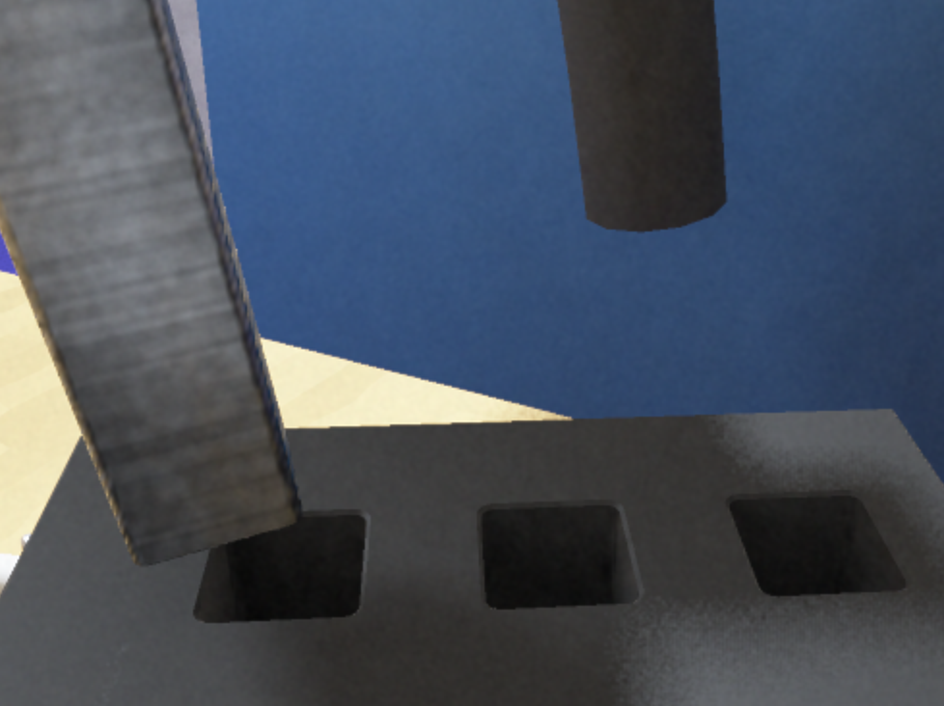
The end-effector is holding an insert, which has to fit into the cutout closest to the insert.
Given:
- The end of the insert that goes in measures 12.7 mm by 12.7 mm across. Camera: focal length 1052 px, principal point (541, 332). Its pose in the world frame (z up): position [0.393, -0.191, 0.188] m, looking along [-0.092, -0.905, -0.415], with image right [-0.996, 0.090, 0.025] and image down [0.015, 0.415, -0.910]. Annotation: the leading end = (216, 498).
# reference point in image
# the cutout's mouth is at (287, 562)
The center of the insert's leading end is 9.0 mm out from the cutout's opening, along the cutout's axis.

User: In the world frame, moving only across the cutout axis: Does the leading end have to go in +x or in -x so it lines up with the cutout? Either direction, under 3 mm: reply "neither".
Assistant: -x
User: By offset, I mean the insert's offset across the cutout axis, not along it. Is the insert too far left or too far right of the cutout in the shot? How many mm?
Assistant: Left, 5 mm
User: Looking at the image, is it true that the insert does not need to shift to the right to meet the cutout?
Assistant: No
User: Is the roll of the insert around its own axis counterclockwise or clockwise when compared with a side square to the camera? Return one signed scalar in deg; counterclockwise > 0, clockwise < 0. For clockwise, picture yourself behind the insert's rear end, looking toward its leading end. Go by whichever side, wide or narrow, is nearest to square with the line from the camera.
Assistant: -7
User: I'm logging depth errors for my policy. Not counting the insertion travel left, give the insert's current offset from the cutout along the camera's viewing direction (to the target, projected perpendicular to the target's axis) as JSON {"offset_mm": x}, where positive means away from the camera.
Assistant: {"offset_mm": -1}
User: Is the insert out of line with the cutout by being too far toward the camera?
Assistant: Yes
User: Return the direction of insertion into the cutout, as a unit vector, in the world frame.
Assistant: [-0.01, -0.09, -1.00]
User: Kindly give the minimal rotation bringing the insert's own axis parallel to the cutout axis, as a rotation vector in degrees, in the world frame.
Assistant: [2, -7, 1]
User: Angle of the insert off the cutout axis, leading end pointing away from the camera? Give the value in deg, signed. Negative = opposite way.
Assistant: 0
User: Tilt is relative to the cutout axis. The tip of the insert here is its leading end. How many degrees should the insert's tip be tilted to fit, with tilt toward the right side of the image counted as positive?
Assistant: -7°
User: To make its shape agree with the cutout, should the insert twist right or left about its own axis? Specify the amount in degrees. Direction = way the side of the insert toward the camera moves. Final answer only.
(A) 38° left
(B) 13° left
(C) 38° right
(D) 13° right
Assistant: B
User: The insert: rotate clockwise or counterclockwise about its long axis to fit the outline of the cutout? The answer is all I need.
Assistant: clockwise
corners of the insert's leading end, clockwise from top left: (141, 475), (280, 439), (298, 523), (143, 567)
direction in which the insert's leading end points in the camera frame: [0.09, 0.85, 0.53]
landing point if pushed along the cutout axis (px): (230, 583)
